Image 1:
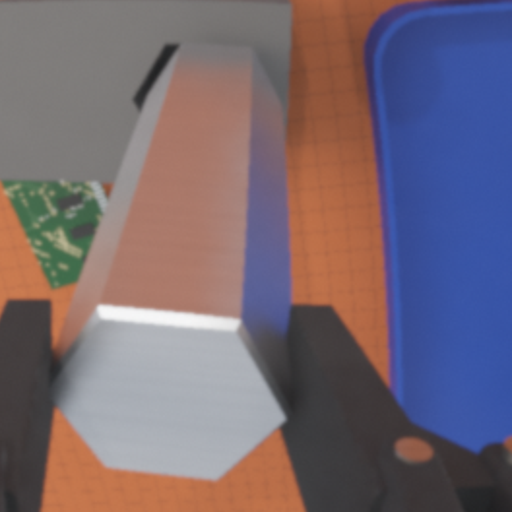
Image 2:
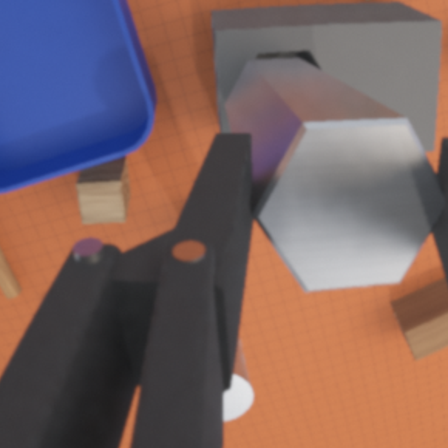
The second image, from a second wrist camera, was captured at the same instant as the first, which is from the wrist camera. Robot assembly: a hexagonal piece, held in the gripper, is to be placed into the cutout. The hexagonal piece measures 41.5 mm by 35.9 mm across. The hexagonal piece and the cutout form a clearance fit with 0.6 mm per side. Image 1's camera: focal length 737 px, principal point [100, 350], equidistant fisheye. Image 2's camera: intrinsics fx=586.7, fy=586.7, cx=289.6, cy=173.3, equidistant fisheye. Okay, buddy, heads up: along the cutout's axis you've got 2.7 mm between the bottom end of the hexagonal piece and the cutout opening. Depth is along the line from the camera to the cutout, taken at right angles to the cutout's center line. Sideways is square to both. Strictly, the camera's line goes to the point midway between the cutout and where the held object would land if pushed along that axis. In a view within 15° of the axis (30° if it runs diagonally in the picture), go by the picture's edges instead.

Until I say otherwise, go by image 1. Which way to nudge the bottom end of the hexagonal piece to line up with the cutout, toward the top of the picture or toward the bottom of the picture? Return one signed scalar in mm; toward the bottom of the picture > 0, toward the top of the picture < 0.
2.1
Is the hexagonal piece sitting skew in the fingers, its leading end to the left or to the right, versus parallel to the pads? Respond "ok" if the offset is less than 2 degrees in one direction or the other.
right
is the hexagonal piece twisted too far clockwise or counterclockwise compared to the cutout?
clockwise
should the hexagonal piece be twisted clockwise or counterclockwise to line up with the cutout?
counterclockwise
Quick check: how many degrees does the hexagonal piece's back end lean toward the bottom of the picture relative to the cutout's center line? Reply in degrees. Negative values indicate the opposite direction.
8.5
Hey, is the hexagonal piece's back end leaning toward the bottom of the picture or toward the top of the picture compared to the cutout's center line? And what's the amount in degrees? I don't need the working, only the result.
8.5 degrees down
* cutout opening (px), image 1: [199, 101]
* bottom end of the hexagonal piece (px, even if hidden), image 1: [215, 98]
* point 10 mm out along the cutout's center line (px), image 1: [196, 109]
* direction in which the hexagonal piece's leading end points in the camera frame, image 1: [0.19, -0.65, 0.74]
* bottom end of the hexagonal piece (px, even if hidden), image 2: [274, 101]
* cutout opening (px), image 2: [285, 94]
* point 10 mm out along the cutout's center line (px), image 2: [289, 101]
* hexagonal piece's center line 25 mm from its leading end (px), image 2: [282, 112]
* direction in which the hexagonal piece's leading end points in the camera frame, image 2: [-0.15, -0.28, 0.95]
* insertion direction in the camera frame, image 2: [-0.16, -0.42, 0.90]
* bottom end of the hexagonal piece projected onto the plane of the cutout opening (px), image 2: [273, 99]
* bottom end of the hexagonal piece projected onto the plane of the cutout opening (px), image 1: [215, 96]
